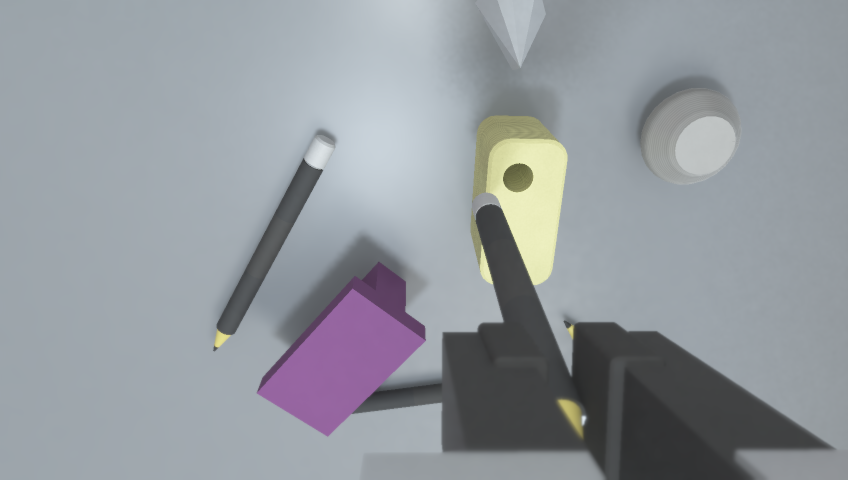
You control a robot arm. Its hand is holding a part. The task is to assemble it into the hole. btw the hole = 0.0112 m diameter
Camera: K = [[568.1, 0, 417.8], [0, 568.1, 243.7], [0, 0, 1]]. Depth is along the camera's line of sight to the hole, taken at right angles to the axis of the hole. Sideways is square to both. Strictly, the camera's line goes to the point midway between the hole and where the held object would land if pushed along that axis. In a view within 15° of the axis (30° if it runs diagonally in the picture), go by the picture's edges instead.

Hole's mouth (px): [518, 177]
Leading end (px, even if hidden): [485, 204]
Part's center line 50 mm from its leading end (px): [507, 270]
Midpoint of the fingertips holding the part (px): [545, 384]
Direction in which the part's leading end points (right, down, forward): [-0.01, -0.42, 0.91]
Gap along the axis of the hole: 12.8 mm
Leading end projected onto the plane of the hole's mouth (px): [481, 192]
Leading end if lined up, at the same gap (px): [524, 189]
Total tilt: 0.0°
